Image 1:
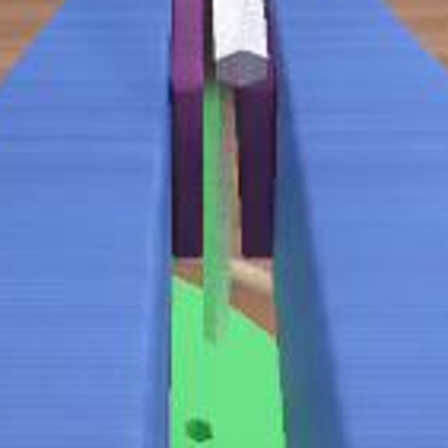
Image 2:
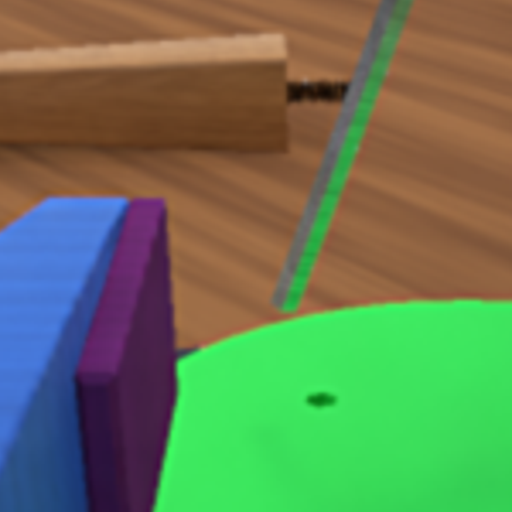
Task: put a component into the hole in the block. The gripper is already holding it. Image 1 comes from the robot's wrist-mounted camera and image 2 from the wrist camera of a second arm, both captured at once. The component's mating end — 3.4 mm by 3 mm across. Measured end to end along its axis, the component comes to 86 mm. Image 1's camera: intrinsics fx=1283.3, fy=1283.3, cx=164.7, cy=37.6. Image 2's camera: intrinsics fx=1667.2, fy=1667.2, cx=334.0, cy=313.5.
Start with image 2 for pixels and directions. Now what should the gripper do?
Tilt the component's top 18° to the left and 8° away from the viewer, pivoting on its tip. Move the component 4 mm to the right and 2 mm away from the viewer. Then slide it straight in.
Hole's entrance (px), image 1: [198, 430]
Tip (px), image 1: [215, 334]
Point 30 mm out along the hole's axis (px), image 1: [256, 253]
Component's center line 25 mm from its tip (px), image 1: [216, 219]
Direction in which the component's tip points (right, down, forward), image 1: [0.02, 0.67, 0.74]
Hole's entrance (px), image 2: [321, 399]
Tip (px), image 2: [283, 305]
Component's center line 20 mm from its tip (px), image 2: [343, 144]
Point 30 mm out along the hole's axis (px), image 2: [320, 141]
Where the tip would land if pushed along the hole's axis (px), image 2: [285, 407]
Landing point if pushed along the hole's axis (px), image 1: [194, 402]
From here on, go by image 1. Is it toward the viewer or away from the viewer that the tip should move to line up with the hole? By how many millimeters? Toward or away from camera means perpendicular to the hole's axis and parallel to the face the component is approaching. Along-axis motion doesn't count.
4 mm toward
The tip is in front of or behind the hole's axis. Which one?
Behind
